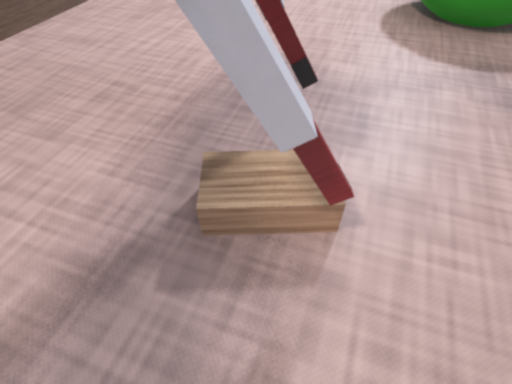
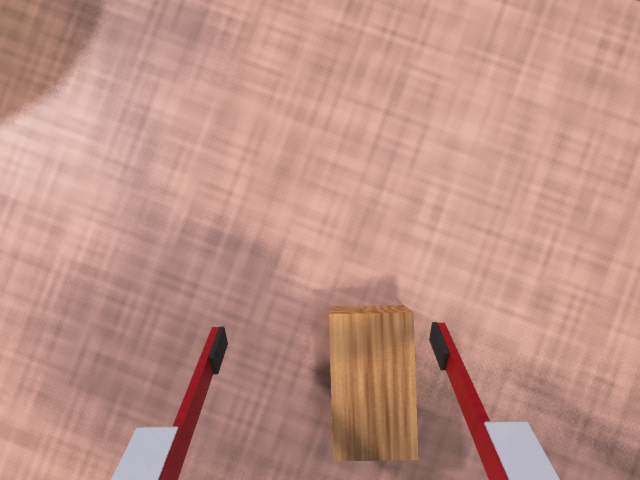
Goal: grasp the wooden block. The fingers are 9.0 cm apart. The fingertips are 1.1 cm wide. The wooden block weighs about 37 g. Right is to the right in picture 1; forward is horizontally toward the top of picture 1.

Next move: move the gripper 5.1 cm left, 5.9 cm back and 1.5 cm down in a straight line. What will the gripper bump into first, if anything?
The wooden block
